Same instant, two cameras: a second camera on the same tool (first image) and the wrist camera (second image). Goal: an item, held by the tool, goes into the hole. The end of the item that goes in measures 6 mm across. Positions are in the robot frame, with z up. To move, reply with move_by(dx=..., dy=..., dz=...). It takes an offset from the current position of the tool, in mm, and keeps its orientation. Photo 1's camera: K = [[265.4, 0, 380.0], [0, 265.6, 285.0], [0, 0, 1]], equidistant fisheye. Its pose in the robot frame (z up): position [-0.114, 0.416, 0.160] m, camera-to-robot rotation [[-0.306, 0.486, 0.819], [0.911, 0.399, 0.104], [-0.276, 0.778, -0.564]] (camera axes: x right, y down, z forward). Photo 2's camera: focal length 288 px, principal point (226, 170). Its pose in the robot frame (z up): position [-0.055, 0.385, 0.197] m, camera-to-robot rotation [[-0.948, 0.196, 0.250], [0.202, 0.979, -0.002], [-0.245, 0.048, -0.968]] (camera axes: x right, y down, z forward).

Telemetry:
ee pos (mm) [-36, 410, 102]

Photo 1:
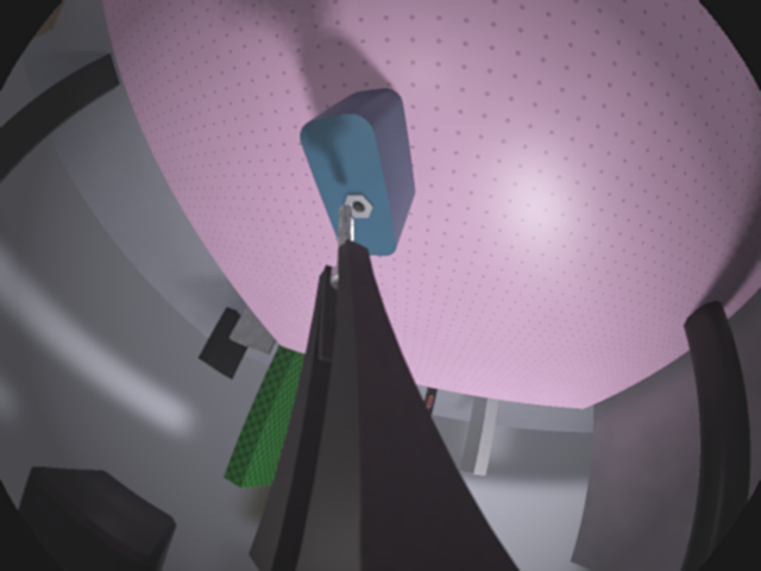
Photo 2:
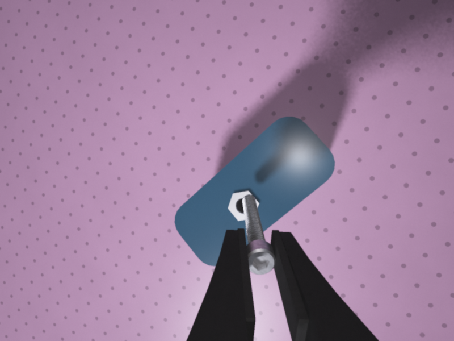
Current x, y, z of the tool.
[-36, 410, 102]

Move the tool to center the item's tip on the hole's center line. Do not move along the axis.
move_by(dx=6, dy=4, dz=0)
